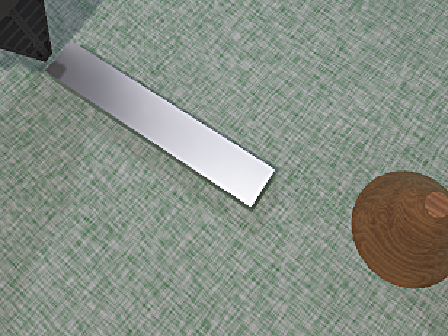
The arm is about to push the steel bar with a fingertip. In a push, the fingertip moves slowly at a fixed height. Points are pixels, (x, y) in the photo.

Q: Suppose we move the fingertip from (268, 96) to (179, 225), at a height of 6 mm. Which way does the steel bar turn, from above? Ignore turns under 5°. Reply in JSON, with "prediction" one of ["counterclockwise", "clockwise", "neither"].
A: {"prediction": "clockwise"}
